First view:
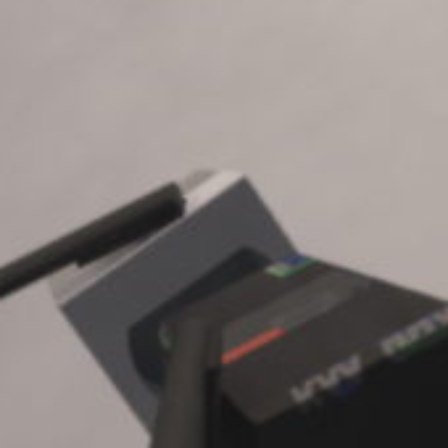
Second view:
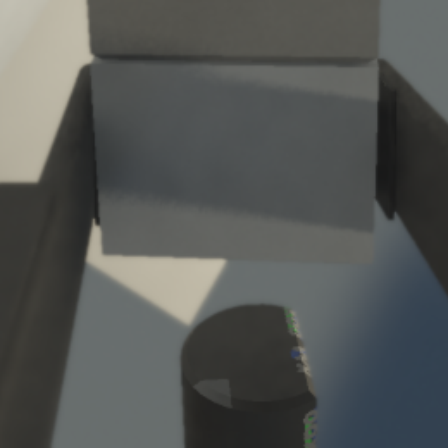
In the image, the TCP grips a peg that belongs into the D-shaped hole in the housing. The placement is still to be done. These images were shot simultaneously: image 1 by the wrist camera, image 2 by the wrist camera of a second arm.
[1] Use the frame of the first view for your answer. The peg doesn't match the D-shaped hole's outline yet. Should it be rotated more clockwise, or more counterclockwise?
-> It should be rotated more counterclockwise.
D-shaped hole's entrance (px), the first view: (217, 330)
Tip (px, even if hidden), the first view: (250, 332)
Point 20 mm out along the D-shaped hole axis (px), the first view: (236, 346)
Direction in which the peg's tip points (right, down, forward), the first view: [-0.22, 0.01, 0.98]
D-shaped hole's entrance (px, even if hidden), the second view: (242, 192)
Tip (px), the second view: (259, 349)
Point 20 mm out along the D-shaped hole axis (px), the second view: (244, 306)
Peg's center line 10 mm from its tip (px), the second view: (260, 401)
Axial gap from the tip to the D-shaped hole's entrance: 29 mm
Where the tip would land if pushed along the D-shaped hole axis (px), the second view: (258, 185)
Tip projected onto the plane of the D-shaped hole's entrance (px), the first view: (220, 311)
